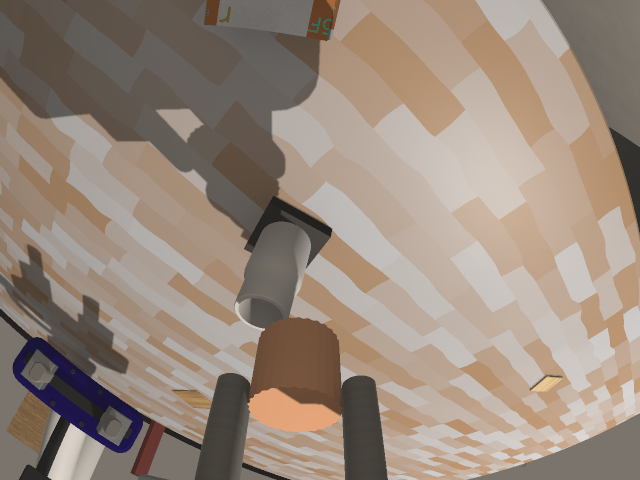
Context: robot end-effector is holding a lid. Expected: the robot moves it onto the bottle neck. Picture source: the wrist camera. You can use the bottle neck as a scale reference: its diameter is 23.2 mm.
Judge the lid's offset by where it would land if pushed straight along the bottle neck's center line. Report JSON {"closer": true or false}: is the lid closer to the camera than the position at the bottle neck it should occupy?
{"closer": true}

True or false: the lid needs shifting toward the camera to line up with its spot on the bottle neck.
False

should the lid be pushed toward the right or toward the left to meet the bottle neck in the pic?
toward the left

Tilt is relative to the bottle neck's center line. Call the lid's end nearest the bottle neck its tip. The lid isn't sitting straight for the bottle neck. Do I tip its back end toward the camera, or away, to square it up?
Away

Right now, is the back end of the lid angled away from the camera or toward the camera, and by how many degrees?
Toward the camera, 8 degrees

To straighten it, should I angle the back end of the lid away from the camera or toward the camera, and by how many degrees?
Away from the camera, 8 degrees

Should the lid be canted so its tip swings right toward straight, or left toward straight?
Right
